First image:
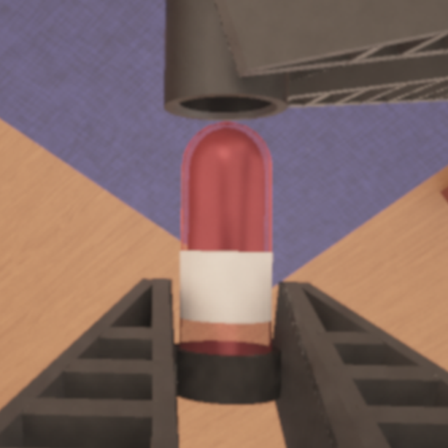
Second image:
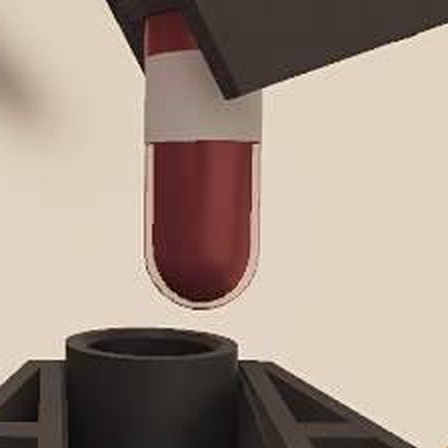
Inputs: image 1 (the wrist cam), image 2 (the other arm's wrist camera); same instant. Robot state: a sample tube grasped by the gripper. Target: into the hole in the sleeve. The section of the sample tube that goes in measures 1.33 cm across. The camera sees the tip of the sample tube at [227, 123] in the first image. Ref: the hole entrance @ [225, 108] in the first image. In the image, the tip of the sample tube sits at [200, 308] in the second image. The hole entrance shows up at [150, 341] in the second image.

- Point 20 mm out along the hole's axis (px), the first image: [223, 232]
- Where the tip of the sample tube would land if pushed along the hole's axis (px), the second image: [199, 339]
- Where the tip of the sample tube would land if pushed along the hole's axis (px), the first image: [227, 99]
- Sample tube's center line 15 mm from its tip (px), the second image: [201, 180]
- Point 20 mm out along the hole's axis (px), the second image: [151, 169]
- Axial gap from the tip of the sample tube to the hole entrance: 3.7 mm
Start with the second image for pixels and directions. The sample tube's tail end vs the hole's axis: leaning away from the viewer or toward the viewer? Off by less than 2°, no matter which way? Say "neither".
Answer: neither
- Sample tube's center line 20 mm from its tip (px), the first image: [225, 256]
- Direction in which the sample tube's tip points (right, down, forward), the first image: [0.02, -1.00, 0.09]
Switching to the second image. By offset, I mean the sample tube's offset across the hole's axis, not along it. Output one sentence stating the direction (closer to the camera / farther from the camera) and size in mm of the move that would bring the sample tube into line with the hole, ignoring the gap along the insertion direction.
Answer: Move it 2.4 mm closer to the camera.
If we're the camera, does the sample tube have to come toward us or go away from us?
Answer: toward us
